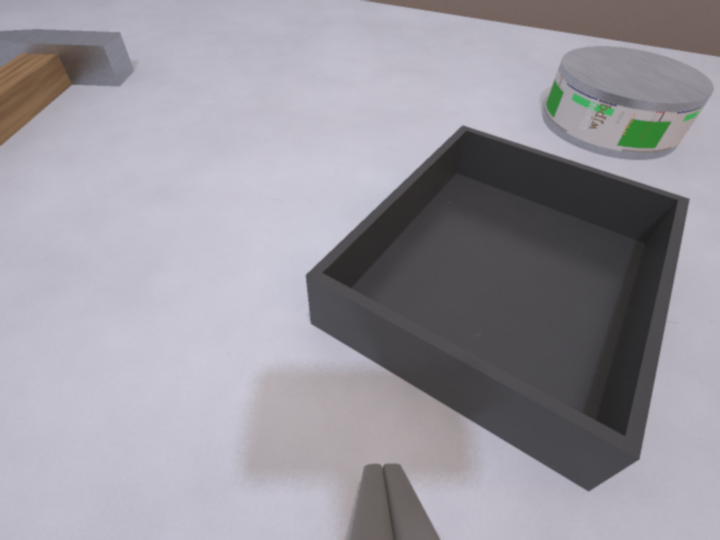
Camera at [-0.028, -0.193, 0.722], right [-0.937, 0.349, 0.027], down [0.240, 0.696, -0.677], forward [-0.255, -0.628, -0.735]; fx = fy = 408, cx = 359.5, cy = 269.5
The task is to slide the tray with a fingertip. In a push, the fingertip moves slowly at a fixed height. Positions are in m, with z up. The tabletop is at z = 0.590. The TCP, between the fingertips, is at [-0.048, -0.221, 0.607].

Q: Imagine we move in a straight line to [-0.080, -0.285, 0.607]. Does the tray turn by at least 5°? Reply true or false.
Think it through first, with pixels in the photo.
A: The push goes from [382, 472] to [394, 273].
In the photo, it goes mostly up.
The center of mass is at [504, 267]. Projected to the push's height, it's at [510, 254].
The push's line passes left of the center of mass.
Pushing up, left of the center of mass, turns it clockwise.
Answer: true

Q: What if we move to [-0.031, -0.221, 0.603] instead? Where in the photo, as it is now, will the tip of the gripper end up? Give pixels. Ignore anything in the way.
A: [318, 502]

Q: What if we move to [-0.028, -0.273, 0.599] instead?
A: [267, 350]

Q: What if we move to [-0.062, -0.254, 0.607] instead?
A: [381, 354]
